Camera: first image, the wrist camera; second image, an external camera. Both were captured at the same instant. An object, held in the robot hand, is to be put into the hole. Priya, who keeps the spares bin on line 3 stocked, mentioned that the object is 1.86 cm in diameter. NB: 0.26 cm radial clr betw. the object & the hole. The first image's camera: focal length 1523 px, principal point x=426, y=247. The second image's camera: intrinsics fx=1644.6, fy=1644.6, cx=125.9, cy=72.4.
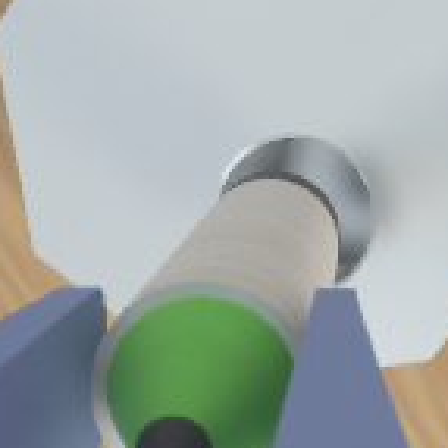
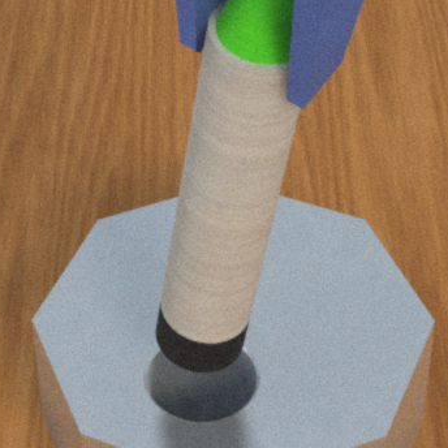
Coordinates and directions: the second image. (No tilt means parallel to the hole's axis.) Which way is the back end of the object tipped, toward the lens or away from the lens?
Toward the lens
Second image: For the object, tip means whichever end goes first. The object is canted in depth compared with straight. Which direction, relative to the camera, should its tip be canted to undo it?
Toward the camera
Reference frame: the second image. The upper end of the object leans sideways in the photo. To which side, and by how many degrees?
Right, 8°
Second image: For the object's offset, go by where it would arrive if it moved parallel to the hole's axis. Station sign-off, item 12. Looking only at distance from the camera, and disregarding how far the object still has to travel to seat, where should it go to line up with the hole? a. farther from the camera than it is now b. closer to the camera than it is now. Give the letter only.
a
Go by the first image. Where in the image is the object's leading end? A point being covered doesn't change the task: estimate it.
x=275, y=235
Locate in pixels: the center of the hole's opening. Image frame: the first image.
x=293, y=217
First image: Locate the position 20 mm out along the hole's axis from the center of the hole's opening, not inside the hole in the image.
x=261, y=235
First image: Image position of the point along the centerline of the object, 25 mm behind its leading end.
x=261, y=264
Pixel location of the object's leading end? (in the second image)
x=199, y=338
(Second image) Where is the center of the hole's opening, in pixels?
x=201, y=375
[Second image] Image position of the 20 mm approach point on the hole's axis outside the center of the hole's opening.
x=200, y=312
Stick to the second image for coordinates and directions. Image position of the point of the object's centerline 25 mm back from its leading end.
x=214, y=264
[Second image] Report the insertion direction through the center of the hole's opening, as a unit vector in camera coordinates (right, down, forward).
[0.04, 0.77, 0.64]
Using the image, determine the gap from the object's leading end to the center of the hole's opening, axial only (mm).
13.1 mm
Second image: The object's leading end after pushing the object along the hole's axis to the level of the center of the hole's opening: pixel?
x=200, y=378
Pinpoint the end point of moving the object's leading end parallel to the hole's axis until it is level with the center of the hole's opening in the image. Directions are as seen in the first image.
x=295, y=223
